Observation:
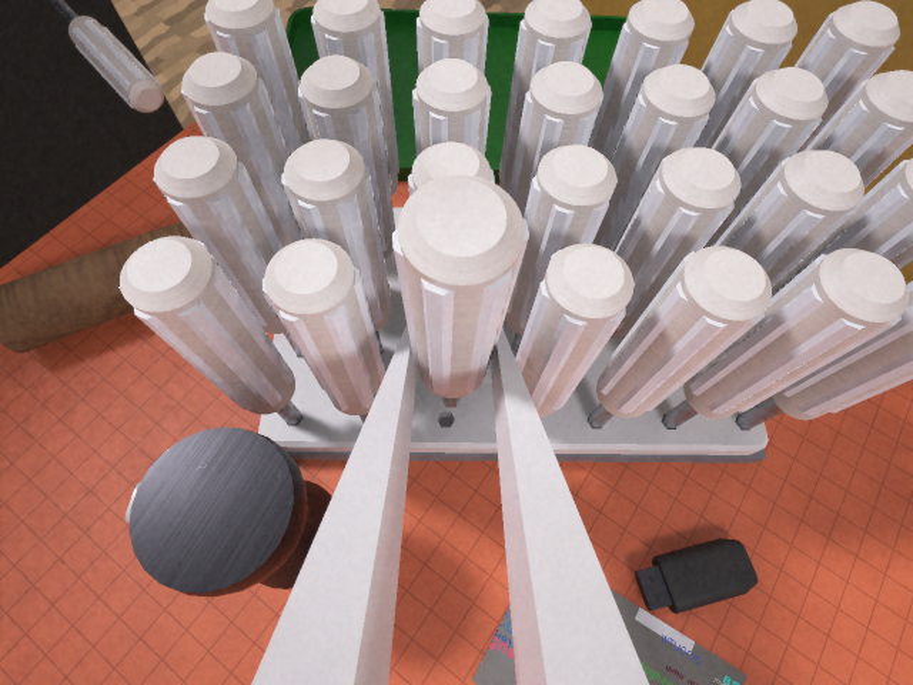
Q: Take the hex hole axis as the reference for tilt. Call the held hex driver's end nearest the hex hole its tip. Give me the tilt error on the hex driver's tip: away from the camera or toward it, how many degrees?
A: Away from the camera, 6°
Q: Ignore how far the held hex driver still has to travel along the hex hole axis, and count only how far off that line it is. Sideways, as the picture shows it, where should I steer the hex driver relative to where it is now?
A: Further left
